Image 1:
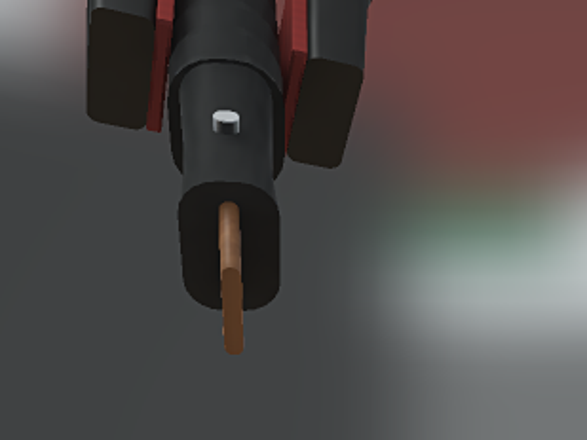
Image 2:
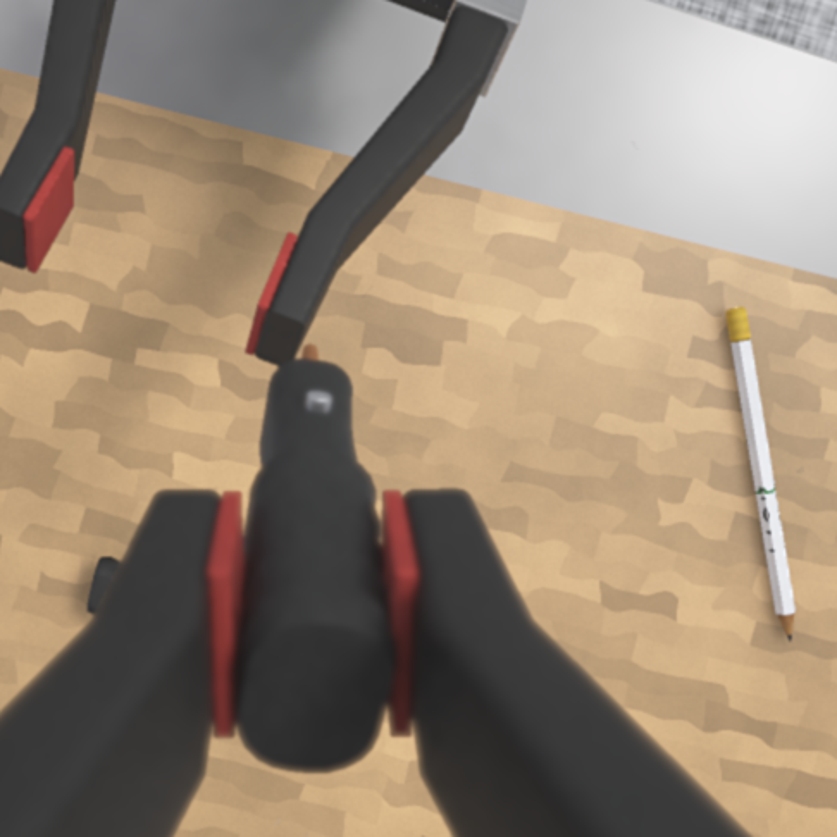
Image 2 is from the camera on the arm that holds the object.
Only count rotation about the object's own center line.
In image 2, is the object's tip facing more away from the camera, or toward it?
Away
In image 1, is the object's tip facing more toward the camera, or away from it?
Toward
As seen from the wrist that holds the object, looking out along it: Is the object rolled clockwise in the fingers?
Yes
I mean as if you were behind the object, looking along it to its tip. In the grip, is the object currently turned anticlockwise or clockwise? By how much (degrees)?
Clockwise, 9 degrees
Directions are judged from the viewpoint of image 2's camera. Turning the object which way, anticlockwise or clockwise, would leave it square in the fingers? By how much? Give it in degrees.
Anticlockwise, 9 degrees
